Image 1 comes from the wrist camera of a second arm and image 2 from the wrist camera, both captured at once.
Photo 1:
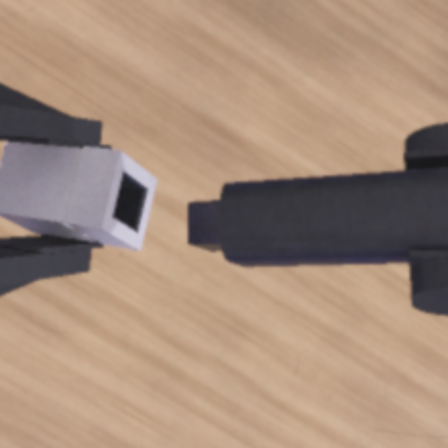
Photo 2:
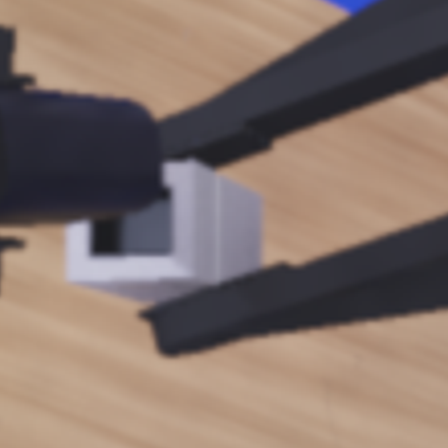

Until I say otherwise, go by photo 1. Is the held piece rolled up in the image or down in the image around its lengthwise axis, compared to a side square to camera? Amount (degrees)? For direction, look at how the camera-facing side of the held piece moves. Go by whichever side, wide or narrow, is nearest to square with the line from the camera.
up, 9°
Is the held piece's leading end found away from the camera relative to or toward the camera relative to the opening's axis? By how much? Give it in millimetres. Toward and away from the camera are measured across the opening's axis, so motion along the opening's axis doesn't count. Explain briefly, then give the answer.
Photo 1: tip at (198, 227), opening at (130, 202)
Photo 2: tip at (118, 163), opening at (129, 222)
Let g be the gap along the axis, d the offset away from photo 1's camera, and s the offset downward in photo 1
s ≈ 2.9 mm
In photo 1 it looks 12.9 mm out along the axis: 0.9 g + 0.44 d = 12.9
In photo 2 it looks -6.5 mm across the axis (down is positive): 0.56 d - 0.83 s = -6.5
Solving: g = 17.9 mm, d = -7.3 mm
So: toward, 7.3 mm
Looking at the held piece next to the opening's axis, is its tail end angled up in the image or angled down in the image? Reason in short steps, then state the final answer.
Tip at (198, 227)
30 mm back along its center line: (364, 219)
If it were straight, that would be at (363, 251)
The difference has a component of 31.7 px up in the image
At about 5.93 px/mm, that's 31.7 / 5.93 = 5.3 mm
Its tail end leans asin(5.3 / 30) = 10° that way, so its tip points down in the image
So: up
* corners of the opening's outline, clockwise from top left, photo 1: (123, 173), (146, 190), (137, 230), (113, 215)
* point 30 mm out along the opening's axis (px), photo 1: (274, 222)
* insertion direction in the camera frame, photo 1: [-0.88, -0.11, 0.46]
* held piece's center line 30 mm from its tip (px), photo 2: (11, 160)
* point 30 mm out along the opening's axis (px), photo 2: (28, 183)
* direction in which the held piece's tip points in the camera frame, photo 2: [0.45, 0.03, 0.89]
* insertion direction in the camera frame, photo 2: [0.47, 0.20, 0.86]
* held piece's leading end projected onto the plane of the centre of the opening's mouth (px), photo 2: (173, 187)
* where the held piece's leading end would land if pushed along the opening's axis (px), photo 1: (112, 214)
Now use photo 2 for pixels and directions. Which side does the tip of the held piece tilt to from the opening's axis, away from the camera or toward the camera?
away
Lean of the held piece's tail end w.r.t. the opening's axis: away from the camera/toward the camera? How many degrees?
toward, 5°
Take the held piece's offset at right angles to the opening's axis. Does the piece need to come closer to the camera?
No.
